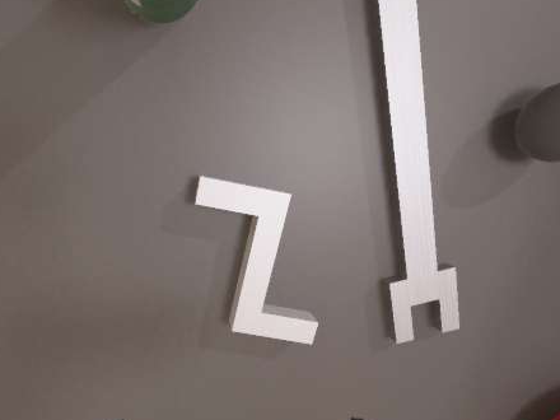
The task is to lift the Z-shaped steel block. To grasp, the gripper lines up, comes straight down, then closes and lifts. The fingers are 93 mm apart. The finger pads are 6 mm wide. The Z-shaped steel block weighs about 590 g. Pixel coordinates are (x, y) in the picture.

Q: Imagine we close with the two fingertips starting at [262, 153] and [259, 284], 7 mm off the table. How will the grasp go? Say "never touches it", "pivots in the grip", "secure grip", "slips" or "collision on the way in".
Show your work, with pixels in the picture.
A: Way in: a finger hits the Z-shaped steel block at [266, 291].
Answer: collision on the way in
